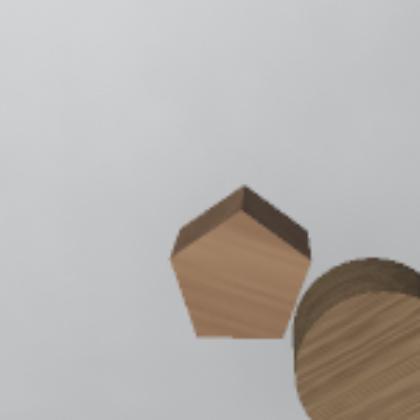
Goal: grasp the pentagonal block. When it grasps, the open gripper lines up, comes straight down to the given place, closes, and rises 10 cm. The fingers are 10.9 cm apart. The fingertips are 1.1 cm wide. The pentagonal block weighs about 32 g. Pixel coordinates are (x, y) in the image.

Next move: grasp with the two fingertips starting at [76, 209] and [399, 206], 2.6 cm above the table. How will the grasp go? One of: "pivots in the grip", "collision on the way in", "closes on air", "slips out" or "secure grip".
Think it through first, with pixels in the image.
Way in: clear.
The fingers overlap it by 1.1 cm from their tips.
They meet a corner or a slope.
That's too steep for friction to hold.
Answer: slips out
